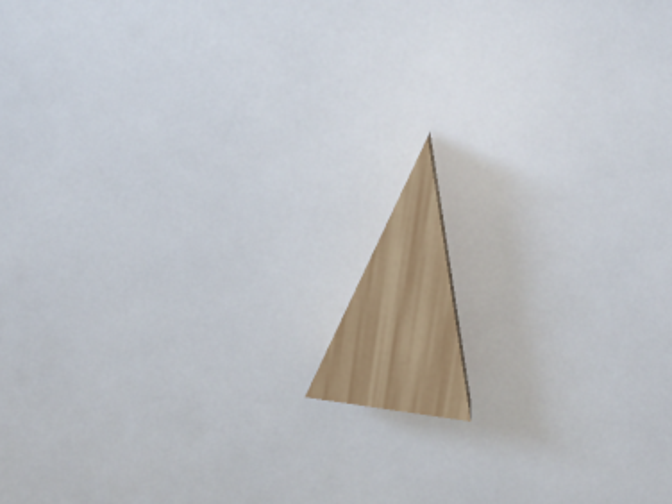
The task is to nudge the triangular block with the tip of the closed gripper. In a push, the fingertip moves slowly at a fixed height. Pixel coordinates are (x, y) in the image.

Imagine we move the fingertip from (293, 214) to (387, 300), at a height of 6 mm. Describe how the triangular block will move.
It slides along with almost no turn.
